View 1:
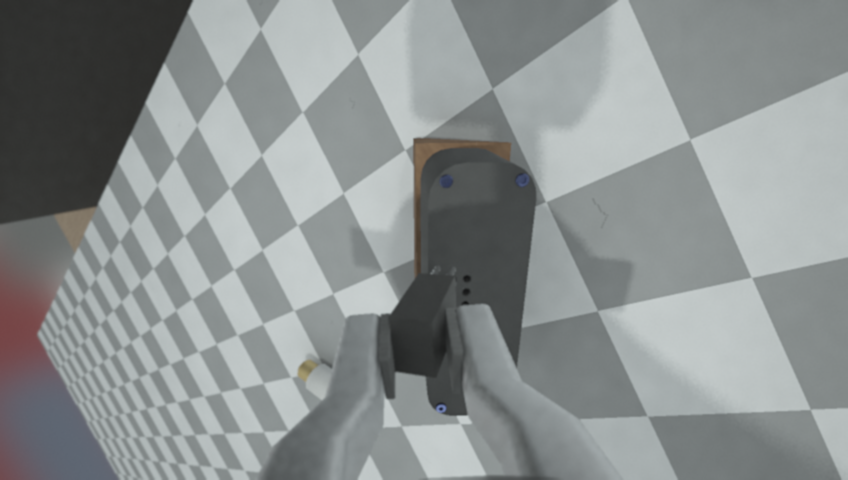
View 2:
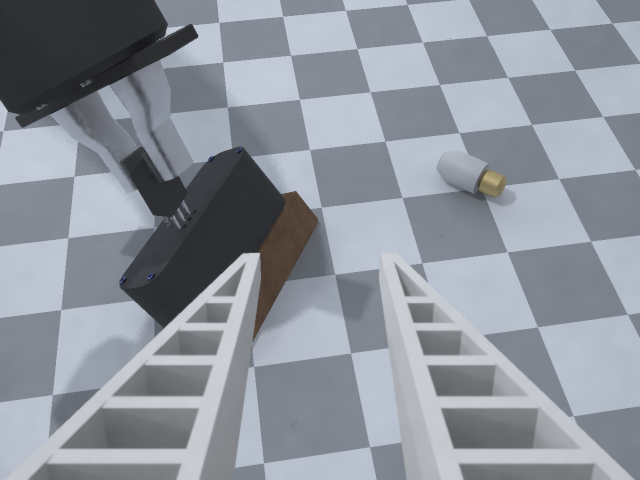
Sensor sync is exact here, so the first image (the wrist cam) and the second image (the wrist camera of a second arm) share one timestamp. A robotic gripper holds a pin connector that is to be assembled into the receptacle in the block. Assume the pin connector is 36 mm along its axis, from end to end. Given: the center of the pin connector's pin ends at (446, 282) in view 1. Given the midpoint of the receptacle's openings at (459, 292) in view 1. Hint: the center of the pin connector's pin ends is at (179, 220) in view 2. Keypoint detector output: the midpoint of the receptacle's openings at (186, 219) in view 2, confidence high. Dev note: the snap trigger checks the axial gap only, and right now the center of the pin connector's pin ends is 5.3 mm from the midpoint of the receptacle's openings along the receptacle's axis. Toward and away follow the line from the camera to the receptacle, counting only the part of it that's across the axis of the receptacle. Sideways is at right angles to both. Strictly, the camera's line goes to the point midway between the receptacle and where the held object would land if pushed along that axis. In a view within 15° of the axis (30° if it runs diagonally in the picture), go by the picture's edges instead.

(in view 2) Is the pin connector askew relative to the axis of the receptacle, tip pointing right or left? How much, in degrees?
Left, 11 degrees

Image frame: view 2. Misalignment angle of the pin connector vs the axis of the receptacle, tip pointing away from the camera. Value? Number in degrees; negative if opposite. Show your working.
If it were straight, the pin connector would be seen about 69° from end-on
It's seen about 53° from end-on
Its tail end leans 69 - 53 = 16° toward the camera, so its tip points away from the camera
Answer: 16

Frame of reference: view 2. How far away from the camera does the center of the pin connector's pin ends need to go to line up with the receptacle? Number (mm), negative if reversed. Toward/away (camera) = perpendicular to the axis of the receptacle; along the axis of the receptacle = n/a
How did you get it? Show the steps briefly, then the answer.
View 2: tip at (179, 220), receptacle at (186, 219)
View 1: tip at (446, 282), receptacle at (459, 292)
Let g be the gap along the axis, d the offset away from view 2's camera, and s the offset to the right in view 2
s ≈ -2.7 mm
In view 2 it looks 2.0 mm out along the axis: 0.93 g + 0.36 d = 2.0
In view 1 it looks -3.0 mm across the axis (right is positive): 0.64 d - 0.77 s = -3.0
Solving: g = 5.2 mm, d = -7.9 mm
Answer: 7.9
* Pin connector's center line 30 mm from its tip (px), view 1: (419, 333)
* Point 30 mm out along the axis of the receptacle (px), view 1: (476, 343)
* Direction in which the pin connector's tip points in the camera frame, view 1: [0.29, -0.36, 0.89]
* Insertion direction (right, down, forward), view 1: [-0.06, -0.37, 0.93]
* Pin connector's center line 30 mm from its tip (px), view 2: (154, 174)
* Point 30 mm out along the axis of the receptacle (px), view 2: (146, 176)
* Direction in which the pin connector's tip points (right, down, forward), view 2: [0.25, 0.68, 0.69]
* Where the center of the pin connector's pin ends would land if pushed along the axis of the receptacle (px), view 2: (186, 227)
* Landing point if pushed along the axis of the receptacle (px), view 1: (444, 275)

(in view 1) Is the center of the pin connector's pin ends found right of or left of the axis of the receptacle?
Left

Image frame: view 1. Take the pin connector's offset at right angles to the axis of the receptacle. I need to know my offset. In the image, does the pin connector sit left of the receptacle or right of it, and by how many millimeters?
Left of it, 3.2 mm
